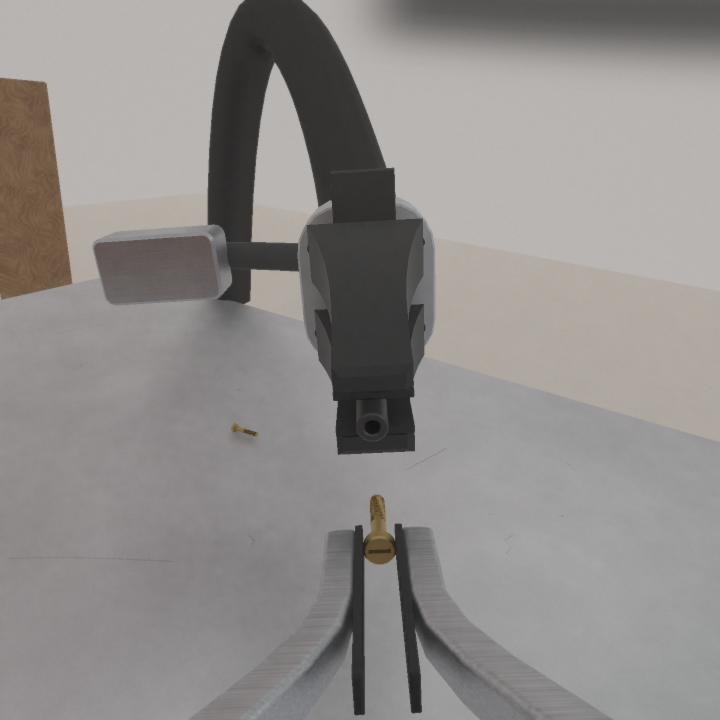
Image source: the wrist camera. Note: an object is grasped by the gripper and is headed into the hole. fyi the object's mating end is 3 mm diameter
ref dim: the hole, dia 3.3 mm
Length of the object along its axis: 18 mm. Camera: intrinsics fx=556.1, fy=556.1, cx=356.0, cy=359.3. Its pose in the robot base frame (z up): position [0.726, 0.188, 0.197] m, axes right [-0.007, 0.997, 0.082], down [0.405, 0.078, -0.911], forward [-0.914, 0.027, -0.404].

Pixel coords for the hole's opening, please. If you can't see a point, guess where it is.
[372, 428]

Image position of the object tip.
[377, 500]

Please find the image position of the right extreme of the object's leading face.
[384, 500]

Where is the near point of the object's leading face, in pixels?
[376, 493]

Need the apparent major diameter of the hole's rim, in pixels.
16 px

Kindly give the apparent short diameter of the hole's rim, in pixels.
14 px

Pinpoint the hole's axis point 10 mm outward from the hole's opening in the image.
[373, 454]

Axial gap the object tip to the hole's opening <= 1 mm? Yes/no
no

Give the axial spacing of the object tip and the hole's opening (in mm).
7 mm

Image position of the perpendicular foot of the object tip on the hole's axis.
[373, 447]

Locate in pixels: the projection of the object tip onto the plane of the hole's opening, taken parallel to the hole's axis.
[376, 479]

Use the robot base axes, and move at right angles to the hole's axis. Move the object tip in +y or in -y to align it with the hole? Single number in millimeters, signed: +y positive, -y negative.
-2

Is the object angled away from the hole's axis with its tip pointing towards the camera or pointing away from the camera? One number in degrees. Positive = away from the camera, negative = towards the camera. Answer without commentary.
8.1

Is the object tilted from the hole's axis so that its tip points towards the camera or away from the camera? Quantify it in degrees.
away, 8.1°

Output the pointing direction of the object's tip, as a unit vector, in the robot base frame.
[-0.99, 0.02, -0.16]

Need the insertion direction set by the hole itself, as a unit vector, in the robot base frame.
[-1.00, 0.00, -0.02]

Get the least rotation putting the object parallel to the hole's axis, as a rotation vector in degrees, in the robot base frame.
[0, 8, 1]

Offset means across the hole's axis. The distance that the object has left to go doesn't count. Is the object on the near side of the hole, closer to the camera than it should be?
No

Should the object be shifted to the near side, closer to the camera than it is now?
Yes
